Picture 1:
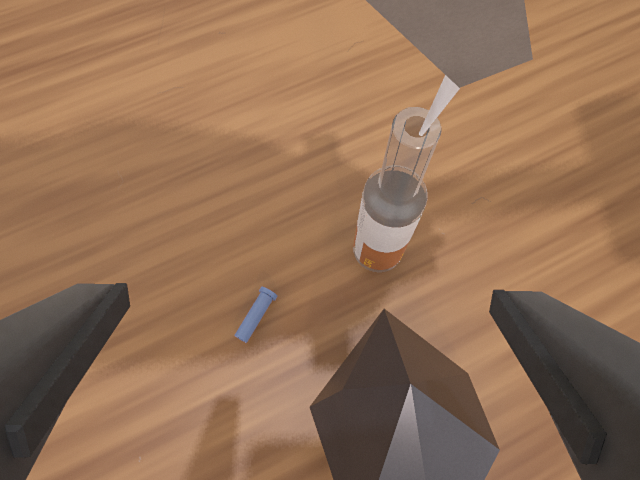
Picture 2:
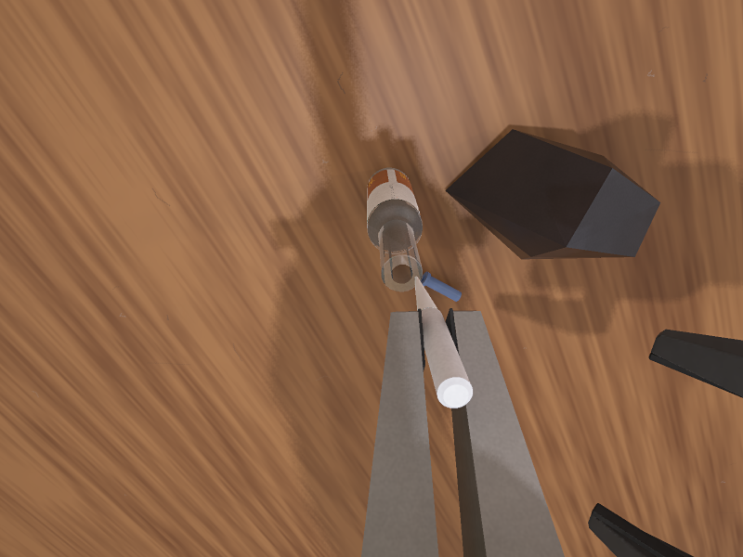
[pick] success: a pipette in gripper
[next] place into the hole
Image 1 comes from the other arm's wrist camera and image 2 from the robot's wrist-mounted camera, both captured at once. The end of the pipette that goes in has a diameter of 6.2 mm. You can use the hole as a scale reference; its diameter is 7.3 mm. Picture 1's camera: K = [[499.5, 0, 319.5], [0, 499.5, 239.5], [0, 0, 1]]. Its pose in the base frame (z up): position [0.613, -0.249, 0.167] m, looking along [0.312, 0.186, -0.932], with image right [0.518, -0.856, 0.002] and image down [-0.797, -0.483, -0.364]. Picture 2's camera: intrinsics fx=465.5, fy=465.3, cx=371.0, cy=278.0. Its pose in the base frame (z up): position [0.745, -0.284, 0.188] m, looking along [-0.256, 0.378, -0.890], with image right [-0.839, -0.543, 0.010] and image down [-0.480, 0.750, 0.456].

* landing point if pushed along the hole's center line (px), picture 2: [415, 273]
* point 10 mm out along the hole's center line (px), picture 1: [423, 104]
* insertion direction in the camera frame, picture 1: [0.00, 0.36, 0.93]
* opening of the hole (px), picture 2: [401, 274]
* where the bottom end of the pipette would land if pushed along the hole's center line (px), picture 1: [418, 140]
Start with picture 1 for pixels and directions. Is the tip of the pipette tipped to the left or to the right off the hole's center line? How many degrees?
8 deg left
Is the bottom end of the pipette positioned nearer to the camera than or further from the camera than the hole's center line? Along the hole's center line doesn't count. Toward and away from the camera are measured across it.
nearer
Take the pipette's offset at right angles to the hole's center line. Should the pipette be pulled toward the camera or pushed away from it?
pushed
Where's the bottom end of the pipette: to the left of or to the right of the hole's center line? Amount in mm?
1.7 mm right
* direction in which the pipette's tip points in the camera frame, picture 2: [-0.02, -0.32, 0.95]
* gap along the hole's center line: 3.1 mm
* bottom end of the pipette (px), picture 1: [421, 134]
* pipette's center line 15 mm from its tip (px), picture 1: [441, 100]
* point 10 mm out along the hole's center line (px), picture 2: [404, 288]
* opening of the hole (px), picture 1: [417, 126]
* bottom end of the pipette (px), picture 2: [416, 278]
